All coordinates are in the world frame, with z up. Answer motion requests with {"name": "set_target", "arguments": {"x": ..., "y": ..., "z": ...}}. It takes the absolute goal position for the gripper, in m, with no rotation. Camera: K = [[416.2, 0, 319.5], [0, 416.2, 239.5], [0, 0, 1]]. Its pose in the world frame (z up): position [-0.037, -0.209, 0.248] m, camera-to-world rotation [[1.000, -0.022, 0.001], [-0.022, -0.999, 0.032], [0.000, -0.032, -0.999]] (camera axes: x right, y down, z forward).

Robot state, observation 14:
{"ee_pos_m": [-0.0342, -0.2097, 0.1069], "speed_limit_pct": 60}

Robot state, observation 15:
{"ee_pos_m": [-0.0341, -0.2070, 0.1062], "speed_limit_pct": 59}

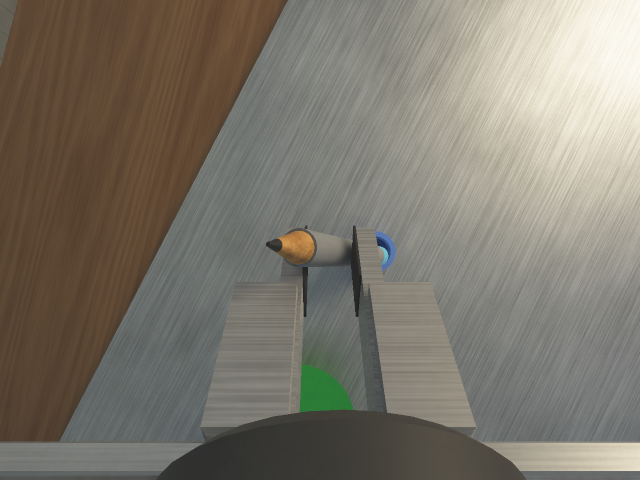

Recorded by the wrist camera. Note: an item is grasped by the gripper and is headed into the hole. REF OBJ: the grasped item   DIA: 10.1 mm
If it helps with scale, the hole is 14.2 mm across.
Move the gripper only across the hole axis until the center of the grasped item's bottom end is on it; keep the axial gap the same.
{"name": "set_target", "arguments": {"x": -0.0354, "y": -0.2046, "z": 0.1062}}
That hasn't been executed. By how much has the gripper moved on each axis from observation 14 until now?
[0.0001, 0.0027, -0.0007]
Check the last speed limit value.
59%
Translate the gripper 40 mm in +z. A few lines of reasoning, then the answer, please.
Now at [-0.0341, -0.2070, 0.1062]
Move by [0.0000, 0.0000, 0.0400]
x: -0.0341 + 0.0000 = -0.0341
y: -0.2070 + 0.0000 = -0.2070
z: 0.1062 + 0.0400 = 0.1462
Answer: {"name": "set_target", "arguments": {"x": -0.0341, "y": -0.2070, "z": 0.1462}}
